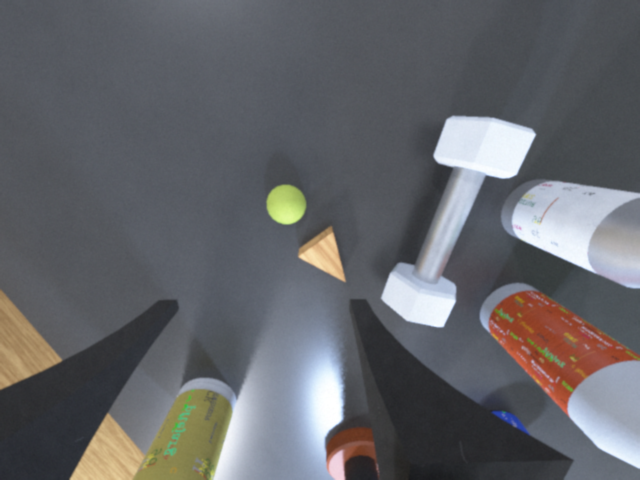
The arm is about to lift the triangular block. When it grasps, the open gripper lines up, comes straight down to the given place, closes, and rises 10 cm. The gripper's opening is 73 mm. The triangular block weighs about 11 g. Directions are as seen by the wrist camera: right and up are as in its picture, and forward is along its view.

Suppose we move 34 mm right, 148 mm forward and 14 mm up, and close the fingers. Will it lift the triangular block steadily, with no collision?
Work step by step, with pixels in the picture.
Open fingertips: (293, 253) and (366, 253)
Their height above the table: 2 mm
Way in: clear.
The fingers overlap it by 18 mm from their tips.
Width at the pads: 24 mm
Once gripped, the pads press on it about 20° from head-on.
Weight: about 11 g
Center of mass: (325, 253), 5 mm horizontally from the middle of where it's gripped
The pads can hold that.
Answer: Yes.

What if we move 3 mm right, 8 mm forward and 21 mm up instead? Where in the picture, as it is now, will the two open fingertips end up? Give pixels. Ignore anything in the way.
(193, 252) and (353, 253)

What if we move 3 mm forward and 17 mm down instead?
(182, 340) and (348, 338)

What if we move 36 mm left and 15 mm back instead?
(58, 314) and (258, 312)

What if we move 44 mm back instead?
(84, 346) and (368, 343)
